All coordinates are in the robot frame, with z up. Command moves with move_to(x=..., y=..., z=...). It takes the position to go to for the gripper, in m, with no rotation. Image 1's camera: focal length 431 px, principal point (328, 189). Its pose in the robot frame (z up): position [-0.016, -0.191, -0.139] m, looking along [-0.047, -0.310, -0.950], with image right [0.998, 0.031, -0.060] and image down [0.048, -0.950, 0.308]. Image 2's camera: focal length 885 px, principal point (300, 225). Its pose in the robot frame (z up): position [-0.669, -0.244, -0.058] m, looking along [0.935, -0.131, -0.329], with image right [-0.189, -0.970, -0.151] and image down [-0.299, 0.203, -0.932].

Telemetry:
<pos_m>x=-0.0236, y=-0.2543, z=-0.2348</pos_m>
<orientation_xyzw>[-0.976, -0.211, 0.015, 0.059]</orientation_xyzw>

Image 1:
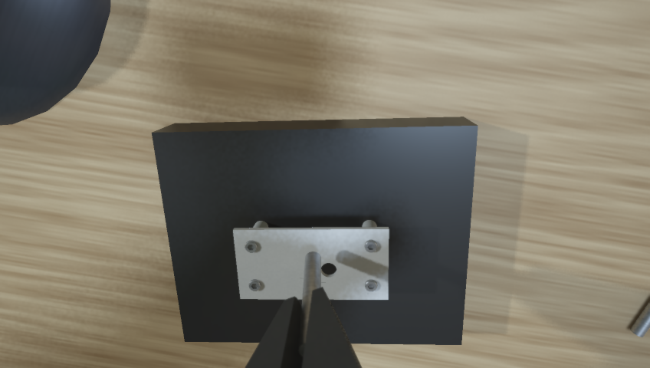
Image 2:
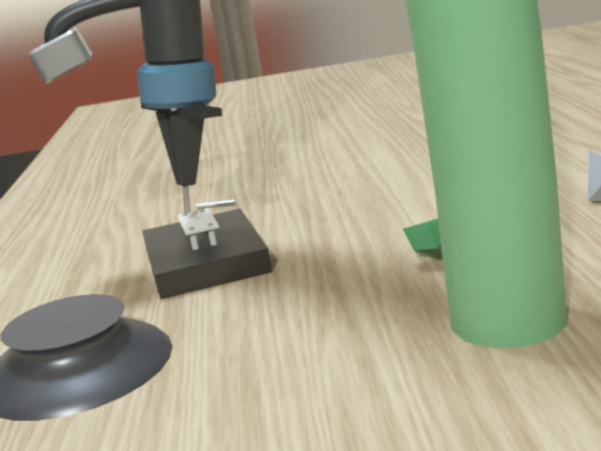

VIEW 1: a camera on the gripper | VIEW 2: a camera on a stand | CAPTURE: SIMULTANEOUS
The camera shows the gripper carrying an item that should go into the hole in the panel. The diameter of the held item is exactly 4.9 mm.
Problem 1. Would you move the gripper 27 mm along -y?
move_to(x=-0.0236, y=-0.2813, z=-0.2348)
